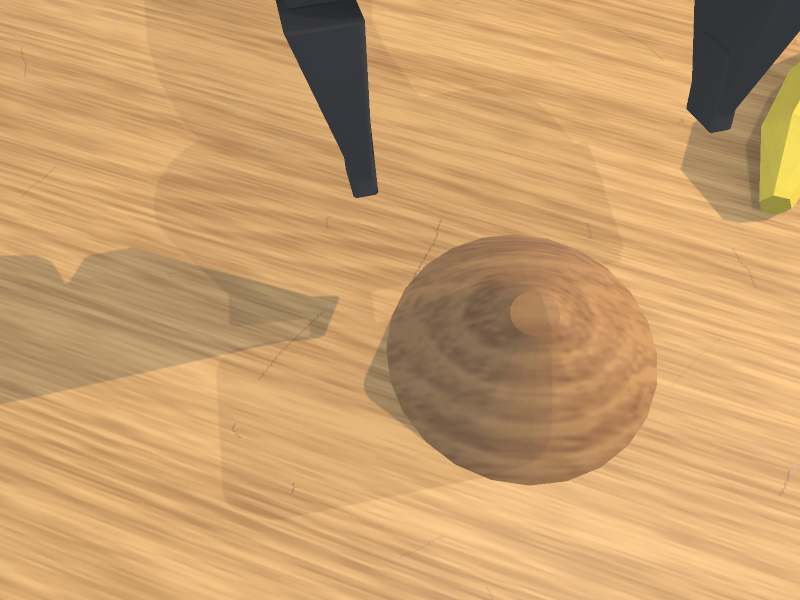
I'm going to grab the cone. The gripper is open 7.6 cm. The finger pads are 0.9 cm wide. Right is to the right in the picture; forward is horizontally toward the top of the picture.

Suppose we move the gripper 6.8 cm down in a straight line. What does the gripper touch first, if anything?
The table
